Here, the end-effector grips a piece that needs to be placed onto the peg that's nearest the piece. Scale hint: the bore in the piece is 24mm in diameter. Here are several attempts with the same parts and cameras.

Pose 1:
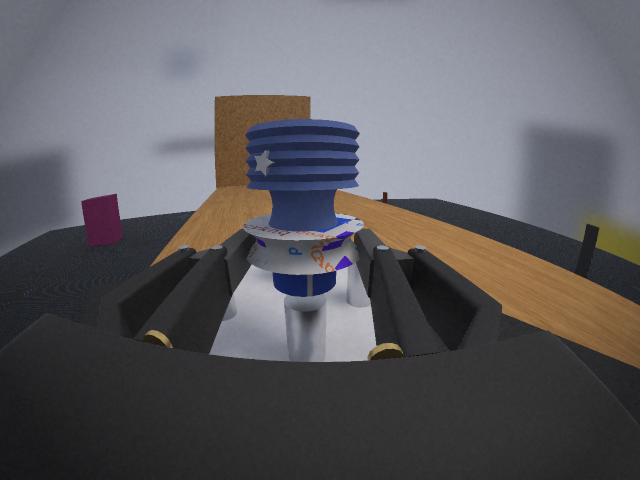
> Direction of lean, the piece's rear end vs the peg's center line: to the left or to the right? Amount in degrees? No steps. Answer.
0°
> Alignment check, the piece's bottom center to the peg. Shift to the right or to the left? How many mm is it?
0.0 mm
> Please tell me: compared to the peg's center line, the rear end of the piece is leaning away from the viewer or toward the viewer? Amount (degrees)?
0°

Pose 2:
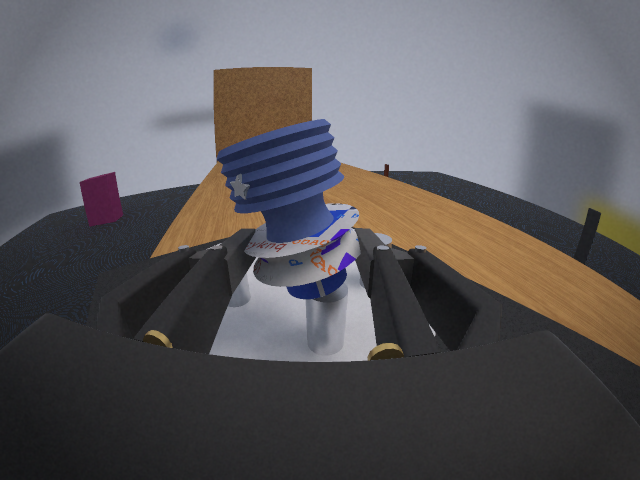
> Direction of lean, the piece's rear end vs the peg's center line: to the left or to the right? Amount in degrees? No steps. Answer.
Left, 15°
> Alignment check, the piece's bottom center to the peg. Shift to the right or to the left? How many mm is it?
Right, 5.4 mm
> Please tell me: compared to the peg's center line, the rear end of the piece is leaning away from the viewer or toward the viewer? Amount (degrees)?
Toward, 1°

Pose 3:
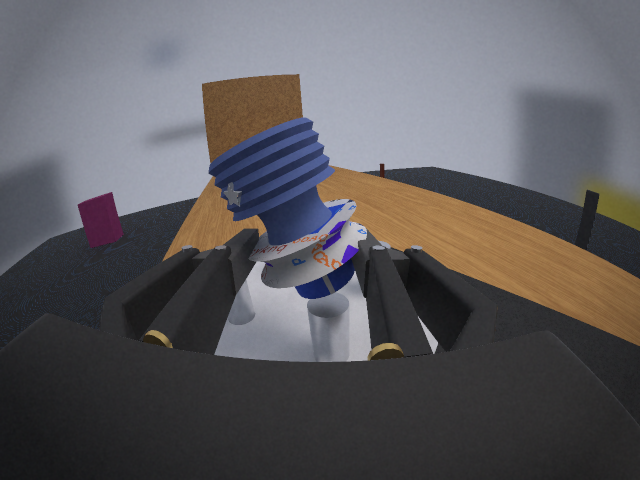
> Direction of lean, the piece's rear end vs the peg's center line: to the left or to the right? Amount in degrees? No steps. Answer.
Left, 20°
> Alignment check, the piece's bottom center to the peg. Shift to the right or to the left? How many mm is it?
Right, 0.1 mm
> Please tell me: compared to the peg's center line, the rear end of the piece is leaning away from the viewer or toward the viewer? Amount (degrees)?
Away, 1°

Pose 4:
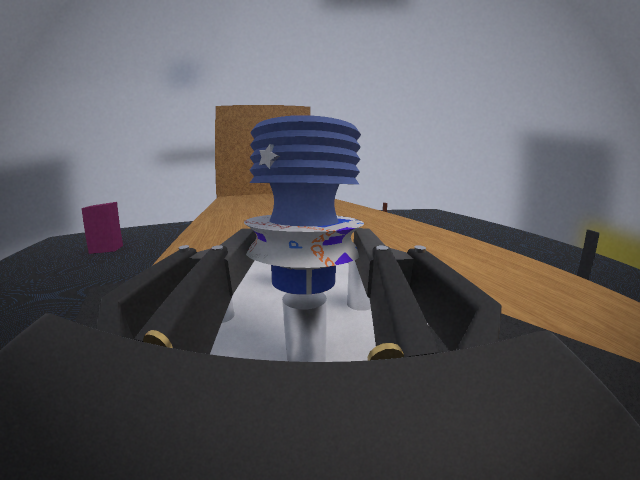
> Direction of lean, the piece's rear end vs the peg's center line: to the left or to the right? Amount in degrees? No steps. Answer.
Right, 1°
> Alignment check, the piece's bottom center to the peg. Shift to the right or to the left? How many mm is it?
Right, 0.3 mm
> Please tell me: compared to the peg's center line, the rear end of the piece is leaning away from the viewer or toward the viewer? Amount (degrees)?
Away, 2°

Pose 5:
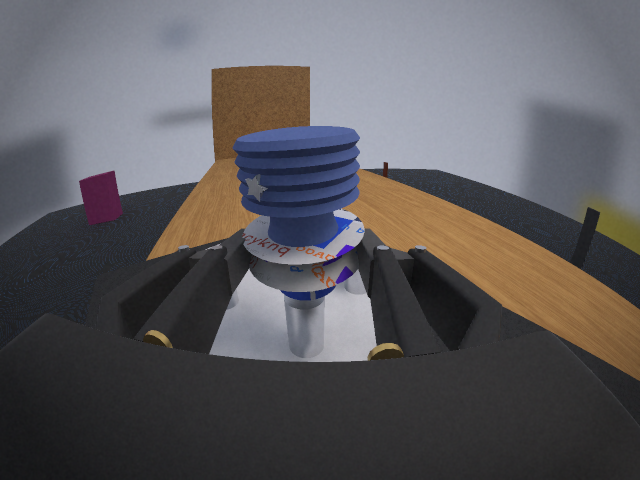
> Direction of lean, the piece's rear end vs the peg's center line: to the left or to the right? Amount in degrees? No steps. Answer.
Left, 3°
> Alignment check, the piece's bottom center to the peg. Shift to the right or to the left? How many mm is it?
Left, 2.1 mm
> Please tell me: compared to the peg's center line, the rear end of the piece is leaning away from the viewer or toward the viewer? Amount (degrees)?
Toward, 6°

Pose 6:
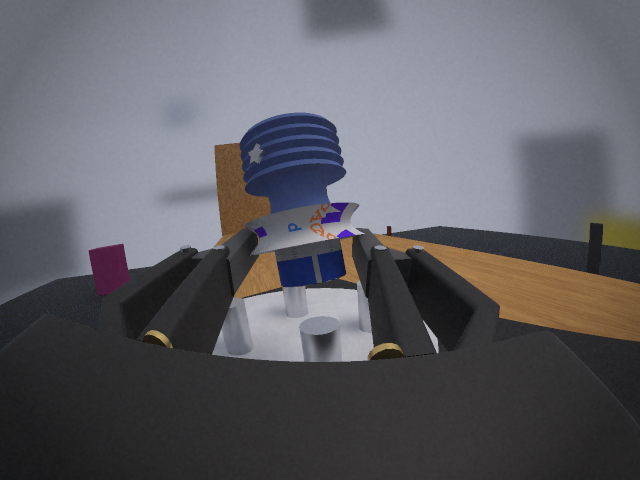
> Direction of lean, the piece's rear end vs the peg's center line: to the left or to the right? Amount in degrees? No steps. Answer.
Left, 5°
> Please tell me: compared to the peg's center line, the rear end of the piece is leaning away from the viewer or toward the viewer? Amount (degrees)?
Away, 10°

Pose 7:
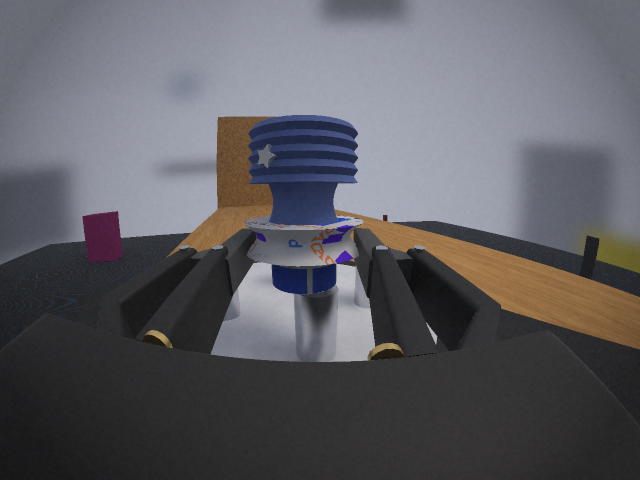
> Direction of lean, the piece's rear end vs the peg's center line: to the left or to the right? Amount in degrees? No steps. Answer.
0°
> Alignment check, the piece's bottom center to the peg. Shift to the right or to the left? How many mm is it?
Right, 5.9 mm
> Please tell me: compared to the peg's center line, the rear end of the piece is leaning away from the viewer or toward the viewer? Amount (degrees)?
0°

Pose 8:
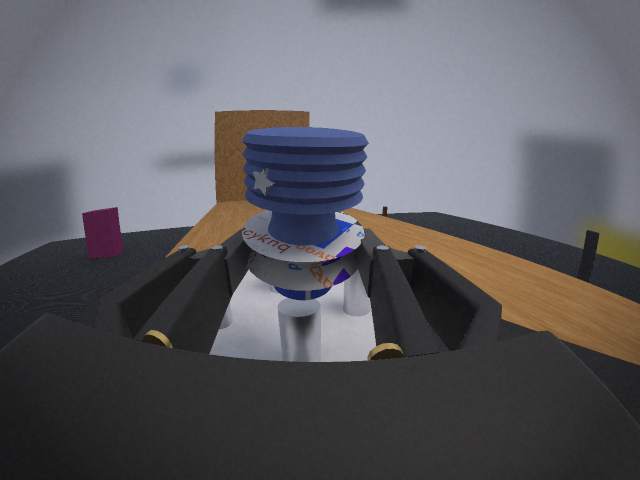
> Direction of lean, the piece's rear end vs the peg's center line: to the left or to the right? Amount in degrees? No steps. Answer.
Right, 2°
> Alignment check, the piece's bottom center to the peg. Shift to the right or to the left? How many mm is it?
Left, 2.6 mm
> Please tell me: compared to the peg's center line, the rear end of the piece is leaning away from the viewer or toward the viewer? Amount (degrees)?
Toward, 16°
